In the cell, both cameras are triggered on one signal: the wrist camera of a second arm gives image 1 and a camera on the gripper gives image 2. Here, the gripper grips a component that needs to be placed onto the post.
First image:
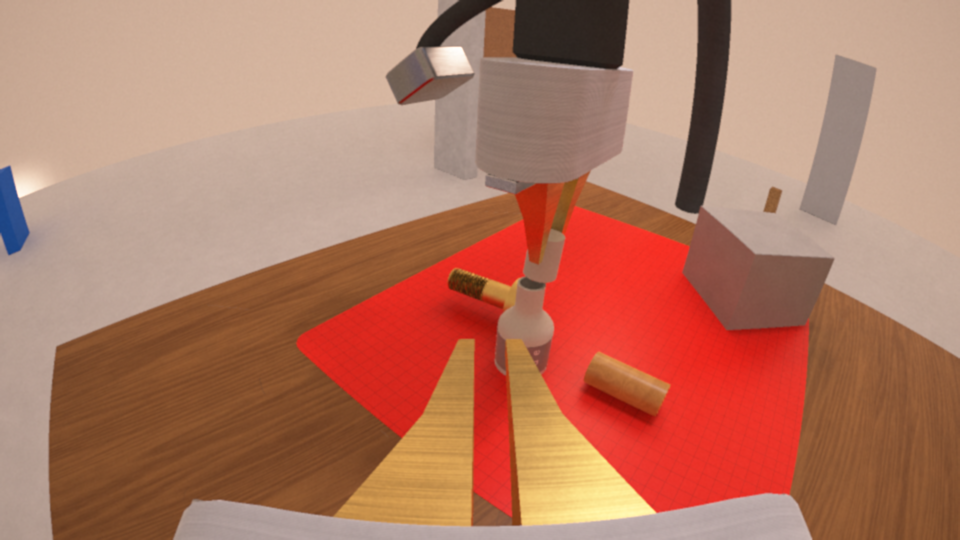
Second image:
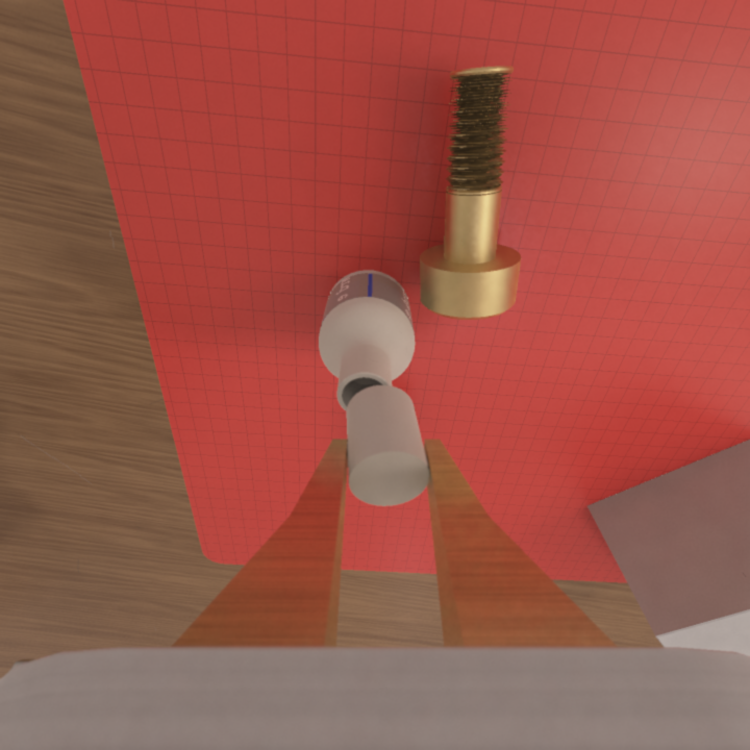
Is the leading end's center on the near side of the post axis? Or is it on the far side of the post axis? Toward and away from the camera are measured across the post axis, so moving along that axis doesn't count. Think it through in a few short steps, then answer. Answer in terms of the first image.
The first image: leading end at [539, 274], post at [531, 283]
The second image: leading end at [380, 411], post at [364, 396]
Let g be the gap along the axis, d the offset away from the first image's camera, and s the offset to the right in the first image
s ≈ 4.3 mm
In the first image it looks 6.1 mm out along the axis: 0.85 g + 0.52 d = 6.1
In the second image it looks 5.2 mm across the axis (right is positive): 0.89 d + 0.45 s = 5.2
Solving: g = 4.9 mm, d = 3.7 mm
Answer: Far side
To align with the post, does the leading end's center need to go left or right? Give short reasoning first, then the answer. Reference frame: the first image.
Leading end at [539, 274], post at [531, 283]
Gap along the axis ≈ 4.9 mm
Pushed straight on, it lands at [538, 281]
Its miss has a component of 6.7 px right
Scale that way ≈ 1.56 px/mm
Offset = 6.7 / 1.56 = 4.3 mm
Answer: Left
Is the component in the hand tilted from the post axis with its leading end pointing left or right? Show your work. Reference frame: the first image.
Leading end at [539, 274]
10 mm back along its center line: [542, 260]
If it were straight, that would be at [541, 260]
The difference has a component of 1.0 px right
At about 1.59 px/mm, that's 1.0 / 1.59 = 0.6 mm
Its tail end leans asin(0.6 / 10) = 3° that way, so its leading end points left
Answer: Left
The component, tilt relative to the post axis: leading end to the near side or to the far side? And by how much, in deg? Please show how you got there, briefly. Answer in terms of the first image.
Leading end at [539, 274]
10 mm back along its center line: [542, 260]
If it were straight, that would be at [541, 260]
The difference has a component of 0.5 px to the far side
At about 0.76 px/mm, that's 0.5 / 0.76 = 0.7 mm
Its tail end leans asin(0.7 / 10) = 4° that way, so its leading end points to the near side
Answer: 4° to the near side
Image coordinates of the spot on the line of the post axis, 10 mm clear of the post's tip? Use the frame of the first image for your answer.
[533, 269]
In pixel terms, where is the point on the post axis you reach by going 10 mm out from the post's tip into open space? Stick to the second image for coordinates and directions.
[363, 415]
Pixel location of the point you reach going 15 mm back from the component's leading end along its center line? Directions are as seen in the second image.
[384, 444]
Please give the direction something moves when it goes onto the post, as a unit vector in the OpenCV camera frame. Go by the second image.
[0.00, -0.55, 0.84]
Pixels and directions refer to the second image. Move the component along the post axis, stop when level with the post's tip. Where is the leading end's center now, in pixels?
[380, 402]
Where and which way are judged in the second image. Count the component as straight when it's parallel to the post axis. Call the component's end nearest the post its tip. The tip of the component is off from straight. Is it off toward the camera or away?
toward
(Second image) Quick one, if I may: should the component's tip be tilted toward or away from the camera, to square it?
Away
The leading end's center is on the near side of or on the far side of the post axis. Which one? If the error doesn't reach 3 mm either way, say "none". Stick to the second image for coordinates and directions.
none
